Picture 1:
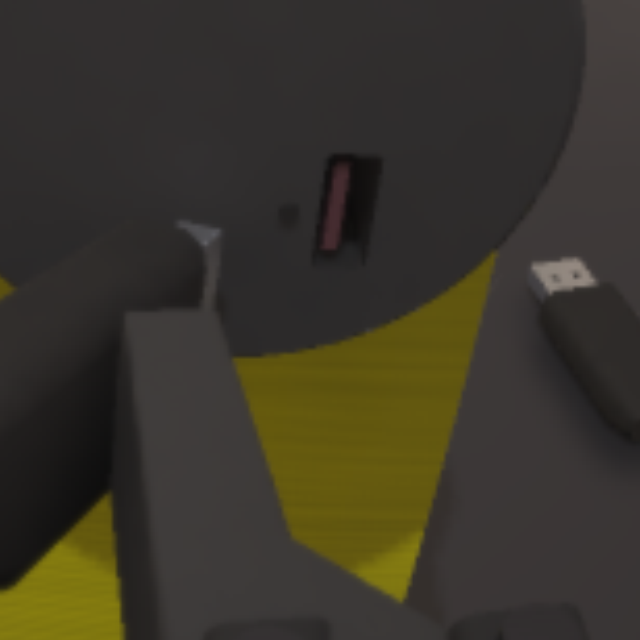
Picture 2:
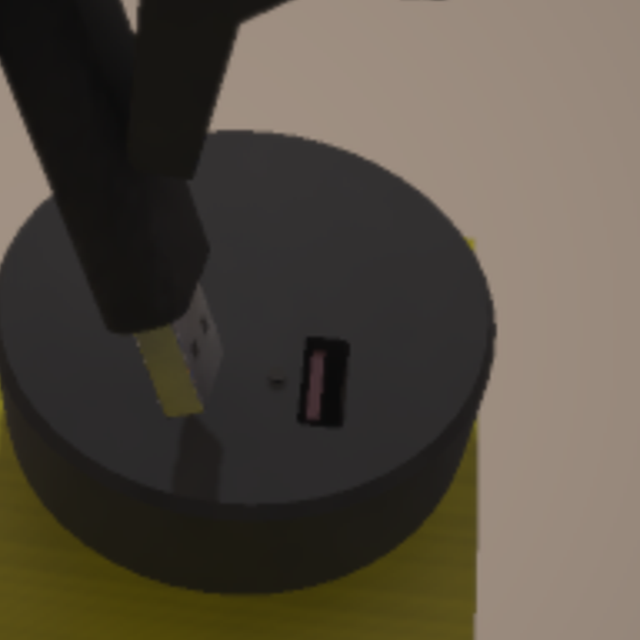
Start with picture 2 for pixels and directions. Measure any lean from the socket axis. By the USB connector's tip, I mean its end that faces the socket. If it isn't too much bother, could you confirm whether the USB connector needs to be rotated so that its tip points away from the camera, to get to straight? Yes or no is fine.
Yes

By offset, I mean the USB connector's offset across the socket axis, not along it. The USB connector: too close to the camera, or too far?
Too close

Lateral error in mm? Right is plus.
-14.1 mm

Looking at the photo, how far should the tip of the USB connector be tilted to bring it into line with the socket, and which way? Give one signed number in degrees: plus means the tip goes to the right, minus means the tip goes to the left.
-21°

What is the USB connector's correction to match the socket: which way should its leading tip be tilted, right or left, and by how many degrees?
Left, 21 degrees
